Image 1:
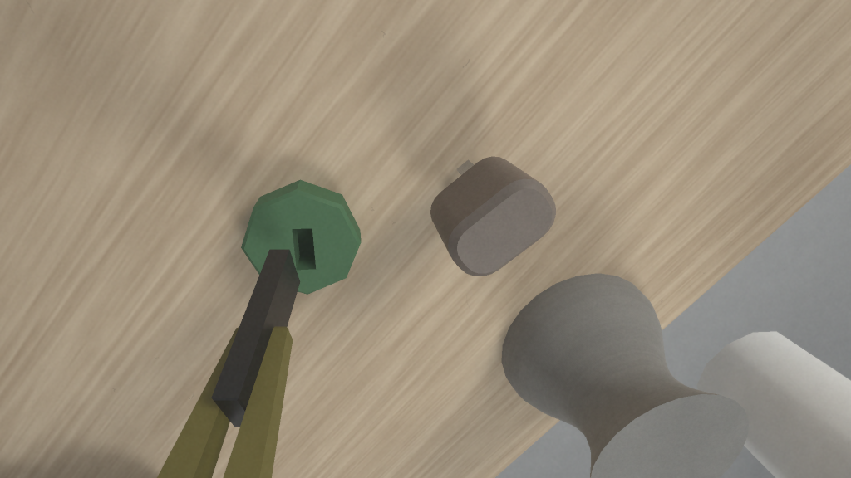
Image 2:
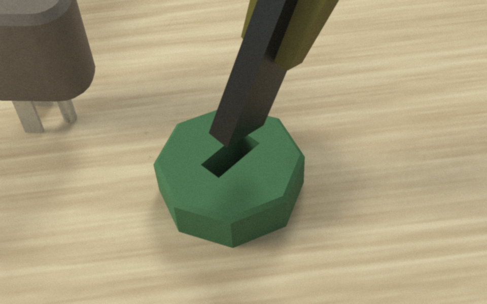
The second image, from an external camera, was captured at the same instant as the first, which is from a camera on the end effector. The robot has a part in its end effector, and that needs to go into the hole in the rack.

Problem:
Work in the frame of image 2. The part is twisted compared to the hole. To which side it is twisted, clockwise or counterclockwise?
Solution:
Counterclockwise

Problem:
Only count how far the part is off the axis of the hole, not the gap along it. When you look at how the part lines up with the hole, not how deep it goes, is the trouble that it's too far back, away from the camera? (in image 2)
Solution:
No

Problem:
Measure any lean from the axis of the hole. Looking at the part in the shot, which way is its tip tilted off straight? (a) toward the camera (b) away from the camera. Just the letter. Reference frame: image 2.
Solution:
a

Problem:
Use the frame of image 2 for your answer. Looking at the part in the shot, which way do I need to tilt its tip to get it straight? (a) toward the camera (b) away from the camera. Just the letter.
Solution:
b

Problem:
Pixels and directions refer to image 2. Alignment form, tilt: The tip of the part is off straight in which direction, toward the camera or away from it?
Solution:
The tip is off straight by 7° toward the camera.

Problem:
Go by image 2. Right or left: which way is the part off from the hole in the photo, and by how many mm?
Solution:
Right, 2.2 mm

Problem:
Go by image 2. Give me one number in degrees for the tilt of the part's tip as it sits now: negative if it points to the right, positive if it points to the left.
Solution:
+20°

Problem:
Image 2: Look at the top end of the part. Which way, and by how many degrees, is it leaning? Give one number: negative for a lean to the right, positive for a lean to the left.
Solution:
-20°

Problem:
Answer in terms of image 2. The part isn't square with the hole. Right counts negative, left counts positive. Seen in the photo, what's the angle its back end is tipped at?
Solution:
-20°
